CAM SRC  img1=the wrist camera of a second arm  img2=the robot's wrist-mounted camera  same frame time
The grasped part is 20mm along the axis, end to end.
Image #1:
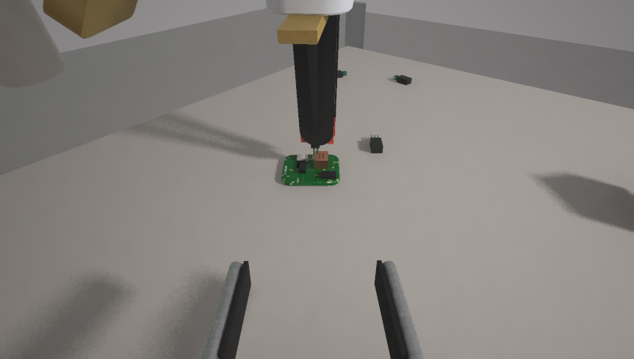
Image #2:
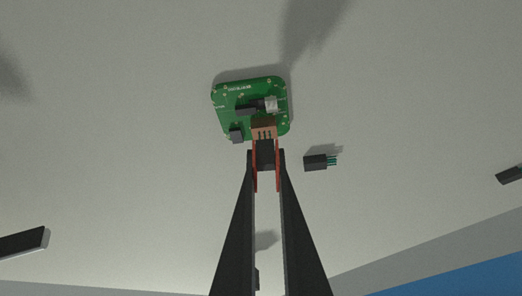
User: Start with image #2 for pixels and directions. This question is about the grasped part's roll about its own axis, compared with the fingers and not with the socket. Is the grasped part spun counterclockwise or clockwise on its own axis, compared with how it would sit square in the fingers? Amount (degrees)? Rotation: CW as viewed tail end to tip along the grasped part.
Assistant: Unclear from this view: probably between 10.0 deg clockwise and 19.0 deg counterclockwise. A closer look or another angle would help.
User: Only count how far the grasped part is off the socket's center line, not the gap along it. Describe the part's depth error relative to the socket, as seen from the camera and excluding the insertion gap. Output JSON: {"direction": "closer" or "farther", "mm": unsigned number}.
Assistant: {"direction": "closer", "mm": 4.0}
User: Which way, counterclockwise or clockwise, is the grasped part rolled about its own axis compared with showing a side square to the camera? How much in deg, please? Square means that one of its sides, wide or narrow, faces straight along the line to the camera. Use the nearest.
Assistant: Unclear from this view: somewhere between 9.0 deg clockwise and 22.0 deg counterclockwise. I'd look again from closer, or from another side.
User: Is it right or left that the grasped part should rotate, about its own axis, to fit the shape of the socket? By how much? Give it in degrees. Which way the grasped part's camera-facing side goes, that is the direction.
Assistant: Unclear from this view: probably between 8.0 deg left and 22.0 deg right. I'd look again from closer, or from another side.
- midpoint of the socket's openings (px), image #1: (321, 155)
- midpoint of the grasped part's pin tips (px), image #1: (315, 152)
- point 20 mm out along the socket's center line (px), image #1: (320, 131)
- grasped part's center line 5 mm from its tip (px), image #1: (315, 146)
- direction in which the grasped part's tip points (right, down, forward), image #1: [0.02, 0.77, 0.63]
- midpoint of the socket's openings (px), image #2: (264, 134)
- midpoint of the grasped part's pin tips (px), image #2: (264, 132)
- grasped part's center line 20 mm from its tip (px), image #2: (265, 166)
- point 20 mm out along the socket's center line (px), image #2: (267, 167)
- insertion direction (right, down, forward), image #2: [-0.05, -0.79, 0.61]
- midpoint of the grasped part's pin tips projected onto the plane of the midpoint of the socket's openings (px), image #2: (264, 128)
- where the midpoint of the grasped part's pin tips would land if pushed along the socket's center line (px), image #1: (315, 155)
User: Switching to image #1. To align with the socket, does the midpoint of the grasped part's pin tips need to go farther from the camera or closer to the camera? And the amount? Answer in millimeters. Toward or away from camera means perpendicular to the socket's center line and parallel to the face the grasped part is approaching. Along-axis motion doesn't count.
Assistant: closer, 0.6 mm
